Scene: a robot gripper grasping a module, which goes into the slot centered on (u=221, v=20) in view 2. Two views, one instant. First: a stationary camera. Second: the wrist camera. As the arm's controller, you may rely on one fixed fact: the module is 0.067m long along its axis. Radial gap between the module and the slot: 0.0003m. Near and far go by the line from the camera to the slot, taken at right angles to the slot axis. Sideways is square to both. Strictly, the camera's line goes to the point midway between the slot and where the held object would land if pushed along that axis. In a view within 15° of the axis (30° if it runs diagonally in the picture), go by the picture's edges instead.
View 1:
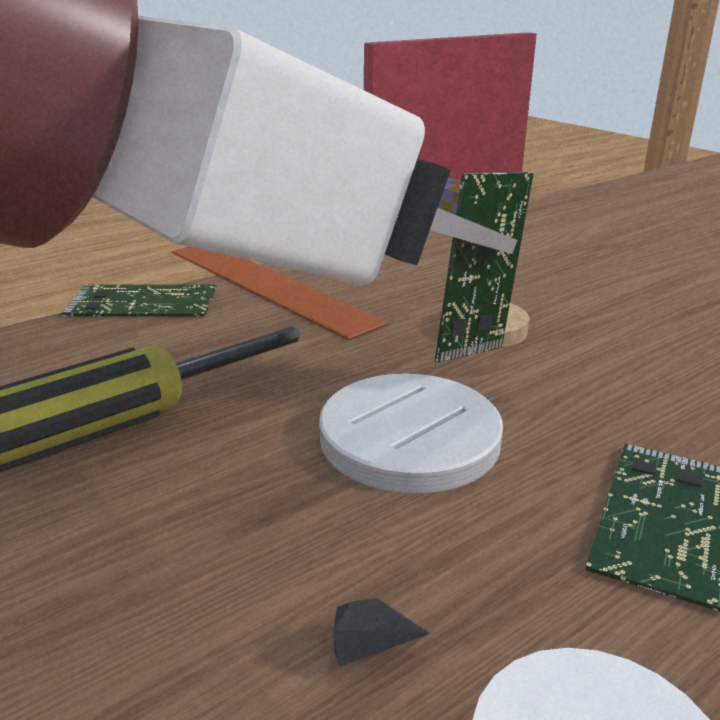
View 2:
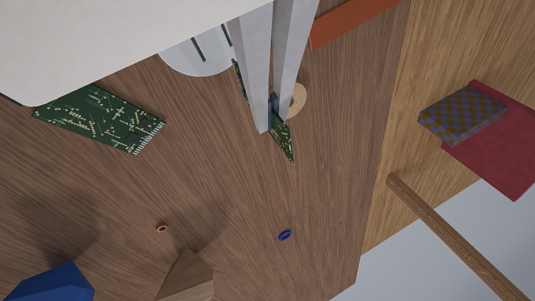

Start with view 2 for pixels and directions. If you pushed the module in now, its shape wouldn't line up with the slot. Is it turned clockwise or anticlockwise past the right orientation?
It's turned clockwise past it.
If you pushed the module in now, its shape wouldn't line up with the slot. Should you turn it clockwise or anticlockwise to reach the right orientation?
Turn it anticlockwise.
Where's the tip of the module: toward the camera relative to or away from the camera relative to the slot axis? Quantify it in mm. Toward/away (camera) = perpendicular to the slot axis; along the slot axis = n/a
Away, 32.3 mm
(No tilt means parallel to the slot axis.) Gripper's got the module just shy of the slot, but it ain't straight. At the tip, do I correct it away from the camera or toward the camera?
Away
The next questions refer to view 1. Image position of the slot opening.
x=388, y=404
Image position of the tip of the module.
x=469, y=354
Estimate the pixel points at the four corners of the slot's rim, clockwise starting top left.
x=349, y=421, x=420, y=386, x=425, y=388, x=354, y=423
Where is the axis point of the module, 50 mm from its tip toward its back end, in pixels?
x=491, y=222
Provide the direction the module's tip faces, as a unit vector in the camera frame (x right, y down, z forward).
[-0.10, 0.92, 0.37]
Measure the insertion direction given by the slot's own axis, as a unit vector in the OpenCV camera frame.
[-0.01, 0.89, 0.47]
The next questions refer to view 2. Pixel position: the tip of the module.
x=238, y=79
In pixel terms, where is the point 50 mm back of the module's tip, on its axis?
x=275, y=127
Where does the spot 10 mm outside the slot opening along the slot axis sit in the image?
x=226, y=26
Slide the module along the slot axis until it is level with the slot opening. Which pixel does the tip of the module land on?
x=232, y=72
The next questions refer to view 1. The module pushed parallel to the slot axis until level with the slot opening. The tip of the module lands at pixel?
x=467, y=378
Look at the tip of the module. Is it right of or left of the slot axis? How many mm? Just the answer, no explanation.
Right, 28.3 mm
